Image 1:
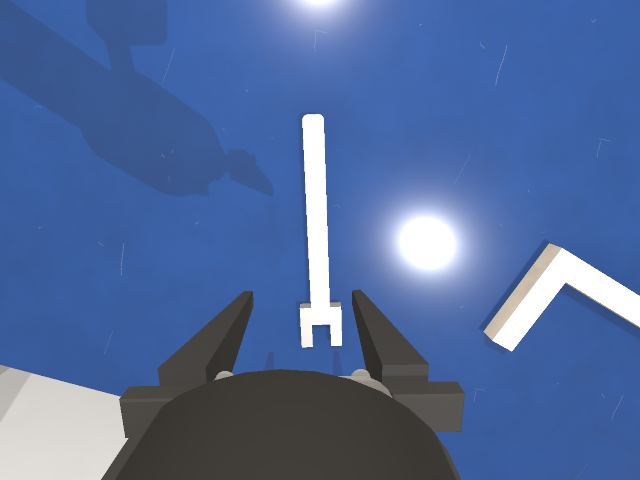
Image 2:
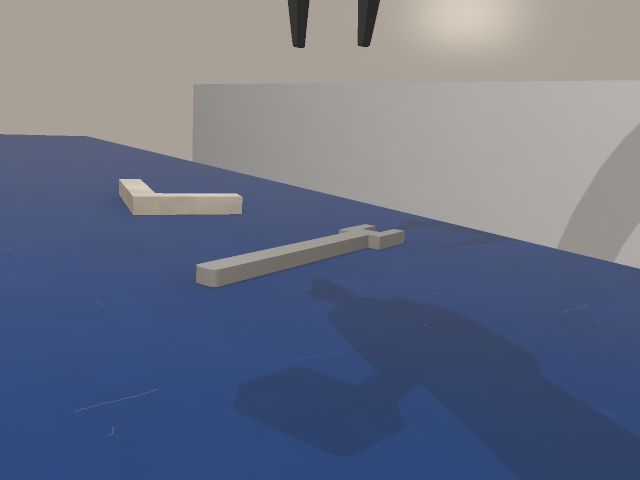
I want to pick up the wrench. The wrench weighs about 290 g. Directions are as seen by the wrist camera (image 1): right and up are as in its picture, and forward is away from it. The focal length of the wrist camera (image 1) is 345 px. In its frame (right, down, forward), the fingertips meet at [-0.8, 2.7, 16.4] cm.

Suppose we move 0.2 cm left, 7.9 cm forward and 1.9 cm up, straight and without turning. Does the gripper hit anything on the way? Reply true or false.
false

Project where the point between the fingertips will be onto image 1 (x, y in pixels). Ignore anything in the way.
[306, 252]

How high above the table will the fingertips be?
5.7 cm
